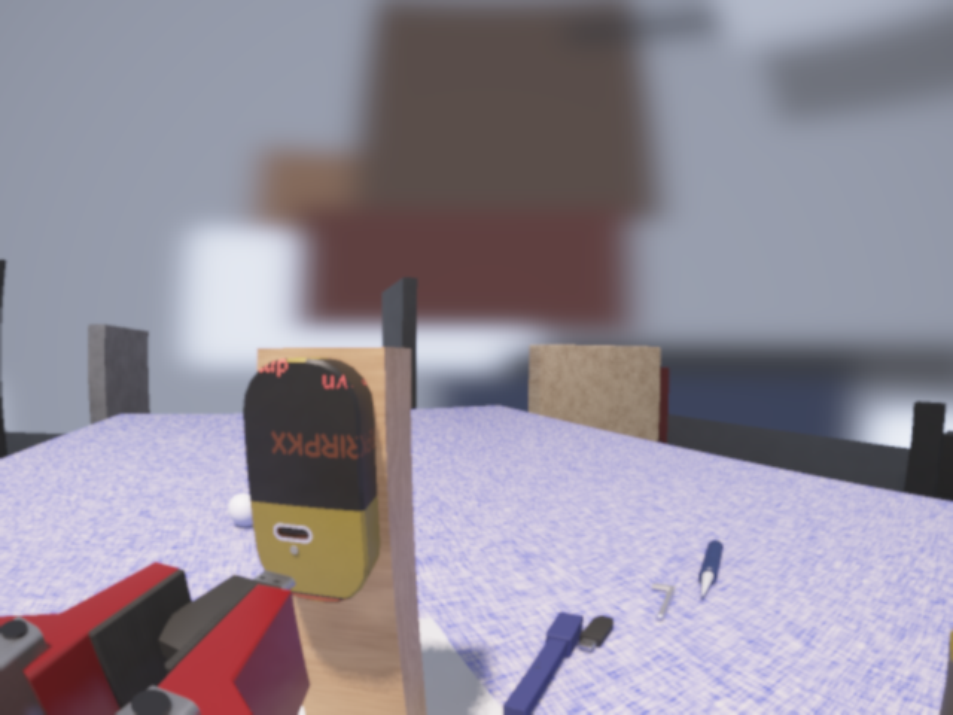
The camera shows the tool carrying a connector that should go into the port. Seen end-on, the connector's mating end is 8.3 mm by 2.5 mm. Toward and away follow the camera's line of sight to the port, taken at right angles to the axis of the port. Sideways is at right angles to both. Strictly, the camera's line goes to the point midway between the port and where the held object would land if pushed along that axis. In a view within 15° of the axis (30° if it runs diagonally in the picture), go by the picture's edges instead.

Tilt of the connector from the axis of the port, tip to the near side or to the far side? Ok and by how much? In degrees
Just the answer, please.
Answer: near side, 7°
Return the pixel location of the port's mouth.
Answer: [292, 533]
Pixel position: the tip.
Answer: [279, 578]
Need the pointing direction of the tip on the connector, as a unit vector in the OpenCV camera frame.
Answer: [0.16, -0.03, 0.99]
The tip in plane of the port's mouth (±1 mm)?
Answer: no
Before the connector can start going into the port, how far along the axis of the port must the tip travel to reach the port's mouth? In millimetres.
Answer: 14.1 mm
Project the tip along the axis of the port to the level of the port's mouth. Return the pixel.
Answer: [304, 551]
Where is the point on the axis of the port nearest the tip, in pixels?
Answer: [265, 557]
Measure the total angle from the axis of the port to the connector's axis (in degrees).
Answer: 9°
